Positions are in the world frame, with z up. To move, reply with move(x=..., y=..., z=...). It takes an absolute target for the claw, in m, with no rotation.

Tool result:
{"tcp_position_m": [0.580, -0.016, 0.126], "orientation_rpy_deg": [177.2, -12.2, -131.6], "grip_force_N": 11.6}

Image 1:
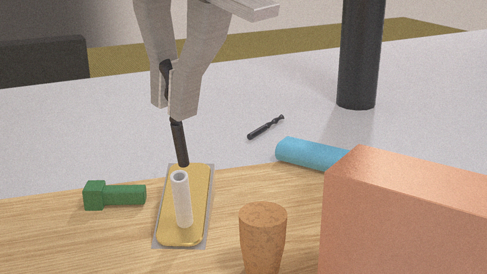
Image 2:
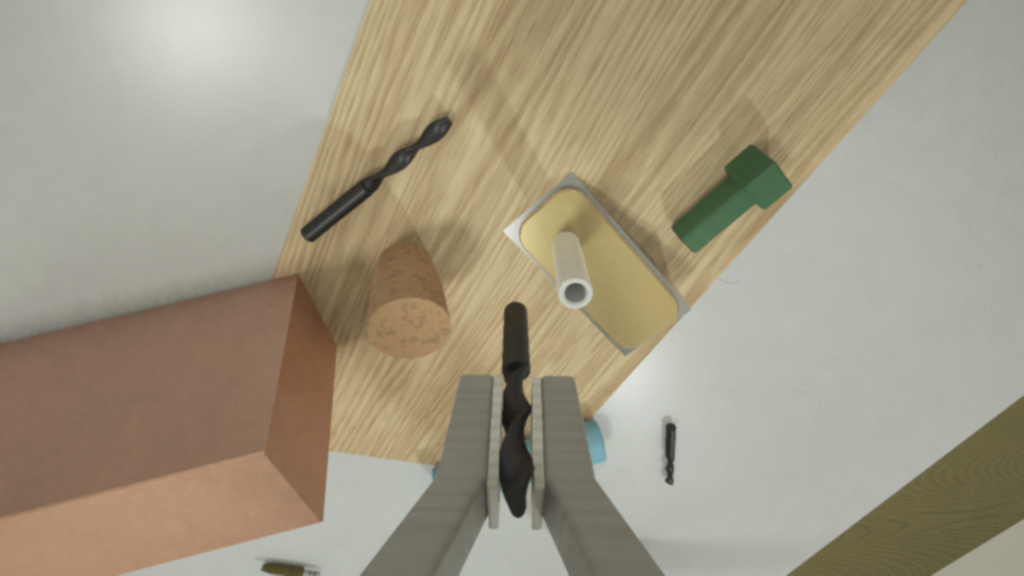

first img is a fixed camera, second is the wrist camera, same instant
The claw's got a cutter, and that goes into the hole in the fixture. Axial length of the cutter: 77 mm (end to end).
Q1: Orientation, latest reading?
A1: [177.2, -12.2, -131.6]
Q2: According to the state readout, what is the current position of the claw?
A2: [0.580, -0.016, 0.126]
